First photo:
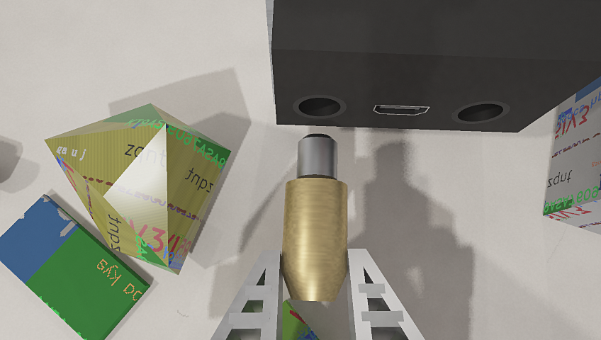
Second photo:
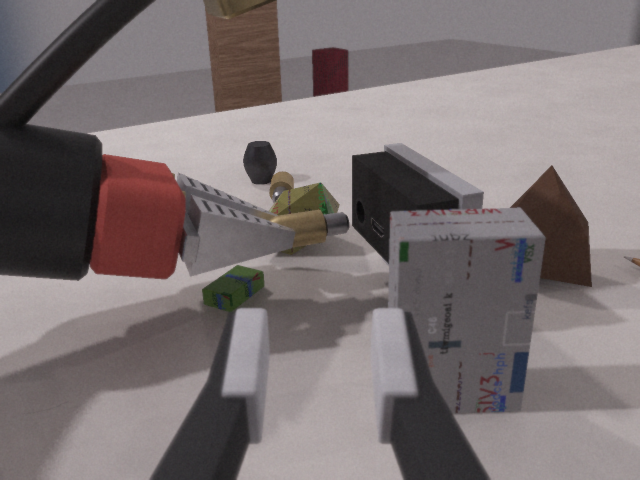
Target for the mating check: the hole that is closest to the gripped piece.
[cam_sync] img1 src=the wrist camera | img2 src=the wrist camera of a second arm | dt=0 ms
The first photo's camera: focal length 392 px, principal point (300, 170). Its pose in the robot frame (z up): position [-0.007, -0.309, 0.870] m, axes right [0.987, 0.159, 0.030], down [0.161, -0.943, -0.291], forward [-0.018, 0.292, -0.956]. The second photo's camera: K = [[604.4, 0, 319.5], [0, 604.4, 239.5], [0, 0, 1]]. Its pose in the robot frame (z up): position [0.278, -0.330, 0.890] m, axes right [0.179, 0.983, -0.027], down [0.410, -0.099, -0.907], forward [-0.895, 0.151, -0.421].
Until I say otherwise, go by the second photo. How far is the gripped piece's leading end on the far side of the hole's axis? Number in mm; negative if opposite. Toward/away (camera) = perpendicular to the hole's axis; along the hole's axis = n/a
+2
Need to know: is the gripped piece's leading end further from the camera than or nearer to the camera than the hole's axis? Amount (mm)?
further, 2 mm
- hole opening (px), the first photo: (319, 107)
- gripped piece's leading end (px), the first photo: (317, 138)
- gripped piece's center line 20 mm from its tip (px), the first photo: (315, 207)
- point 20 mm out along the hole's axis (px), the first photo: (318, 175)
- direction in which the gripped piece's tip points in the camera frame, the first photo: [0.04, -0.96, 0.29]
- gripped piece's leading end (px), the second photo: (346, 222)
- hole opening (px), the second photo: (360, 212)
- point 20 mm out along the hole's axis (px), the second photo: (324, 217)
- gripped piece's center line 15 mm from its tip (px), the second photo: (319, 226)
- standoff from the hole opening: 8 mm
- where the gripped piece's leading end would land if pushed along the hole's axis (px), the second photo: (360, 220)
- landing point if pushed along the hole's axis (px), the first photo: (318, 114)
